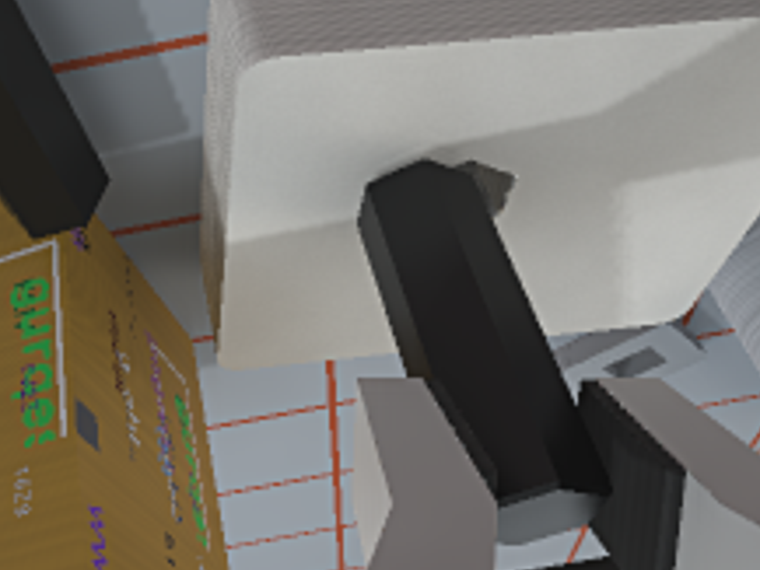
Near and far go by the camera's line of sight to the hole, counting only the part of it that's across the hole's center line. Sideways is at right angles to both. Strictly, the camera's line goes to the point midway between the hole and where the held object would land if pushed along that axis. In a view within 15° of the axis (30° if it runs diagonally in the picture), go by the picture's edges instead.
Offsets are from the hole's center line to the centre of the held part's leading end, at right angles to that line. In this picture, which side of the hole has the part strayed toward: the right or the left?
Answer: It has strayed toward the left.

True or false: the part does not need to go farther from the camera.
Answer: False
